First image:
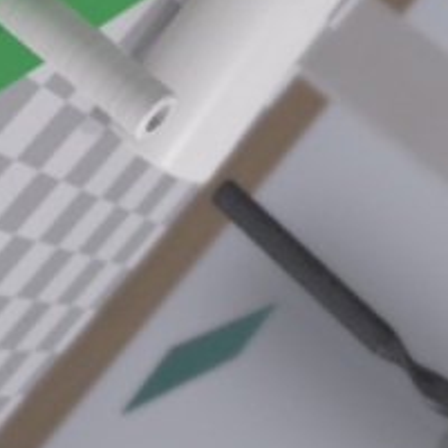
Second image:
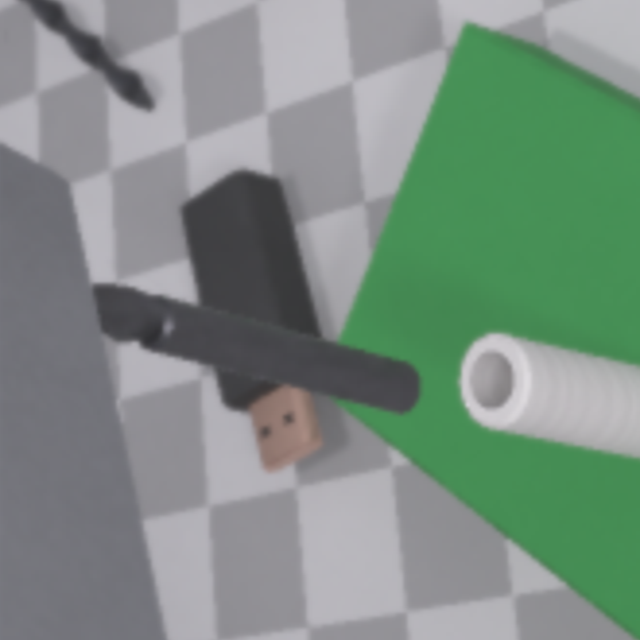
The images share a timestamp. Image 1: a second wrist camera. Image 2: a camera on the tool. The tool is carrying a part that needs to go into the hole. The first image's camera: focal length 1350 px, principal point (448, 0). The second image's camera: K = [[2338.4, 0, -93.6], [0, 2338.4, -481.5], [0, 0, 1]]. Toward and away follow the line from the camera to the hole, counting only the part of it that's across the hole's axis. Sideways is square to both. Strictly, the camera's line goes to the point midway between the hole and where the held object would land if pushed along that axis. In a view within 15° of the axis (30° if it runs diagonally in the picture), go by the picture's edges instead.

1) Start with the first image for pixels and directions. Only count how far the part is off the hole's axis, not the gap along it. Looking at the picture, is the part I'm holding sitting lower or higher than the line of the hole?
lower
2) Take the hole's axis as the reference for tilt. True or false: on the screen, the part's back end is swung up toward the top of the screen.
False
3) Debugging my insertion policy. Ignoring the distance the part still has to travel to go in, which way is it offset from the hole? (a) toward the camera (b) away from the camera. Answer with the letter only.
a
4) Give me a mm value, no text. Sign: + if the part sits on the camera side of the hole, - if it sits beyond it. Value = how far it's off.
3
